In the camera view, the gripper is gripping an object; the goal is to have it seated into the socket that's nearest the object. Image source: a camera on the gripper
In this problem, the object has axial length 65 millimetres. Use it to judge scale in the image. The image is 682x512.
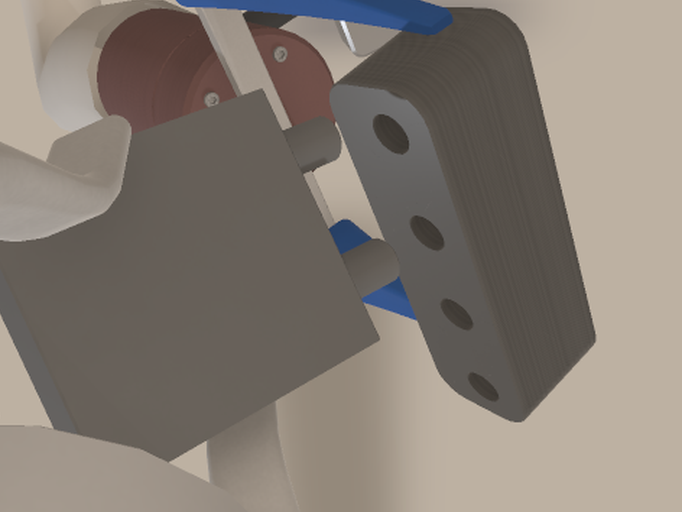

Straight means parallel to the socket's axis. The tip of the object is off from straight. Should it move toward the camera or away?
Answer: toward
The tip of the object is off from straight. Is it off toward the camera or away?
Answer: away
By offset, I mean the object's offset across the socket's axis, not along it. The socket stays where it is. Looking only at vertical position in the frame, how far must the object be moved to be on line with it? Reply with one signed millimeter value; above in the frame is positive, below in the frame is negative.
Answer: -4.8 mm
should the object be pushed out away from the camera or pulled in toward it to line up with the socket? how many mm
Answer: pushed out away from the camera, 7.2 mm
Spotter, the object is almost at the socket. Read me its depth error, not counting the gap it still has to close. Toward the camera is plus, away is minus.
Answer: +7.2 mm
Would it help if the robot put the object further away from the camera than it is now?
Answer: Yes
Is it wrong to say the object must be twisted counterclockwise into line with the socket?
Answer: Yes
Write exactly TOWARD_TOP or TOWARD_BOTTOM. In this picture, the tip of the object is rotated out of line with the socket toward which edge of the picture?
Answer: TOWARD_BOTTOM
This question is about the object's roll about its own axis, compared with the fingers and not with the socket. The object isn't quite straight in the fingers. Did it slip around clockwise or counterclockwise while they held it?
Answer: It slipped around counterclockwise, 29 degrees.
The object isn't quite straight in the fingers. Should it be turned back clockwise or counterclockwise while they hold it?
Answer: It should be turned back clockwise, 29 degrees.
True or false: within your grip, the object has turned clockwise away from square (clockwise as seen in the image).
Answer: False
